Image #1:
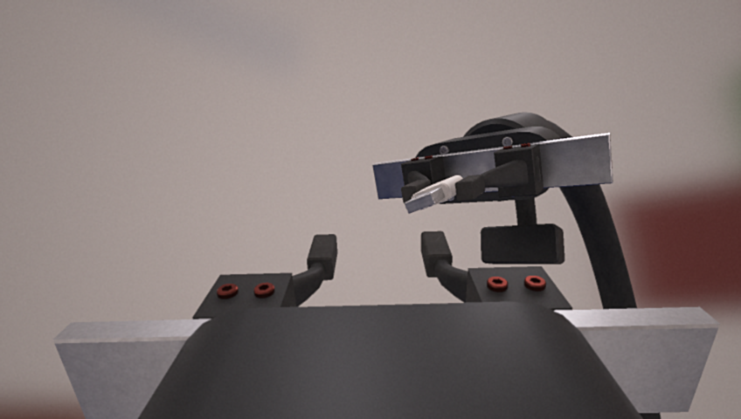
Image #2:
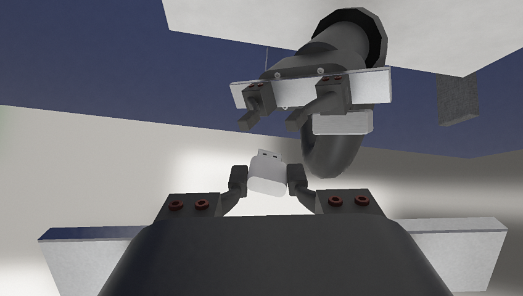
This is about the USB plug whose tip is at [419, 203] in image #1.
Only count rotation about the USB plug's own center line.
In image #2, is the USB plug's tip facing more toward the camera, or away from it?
Away

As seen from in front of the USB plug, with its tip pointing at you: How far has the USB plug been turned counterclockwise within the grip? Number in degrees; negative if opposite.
16

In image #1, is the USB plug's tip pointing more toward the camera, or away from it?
Toward

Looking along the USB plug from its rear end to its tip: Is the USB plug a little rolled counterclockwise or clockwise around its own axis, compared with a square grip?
Clockwise
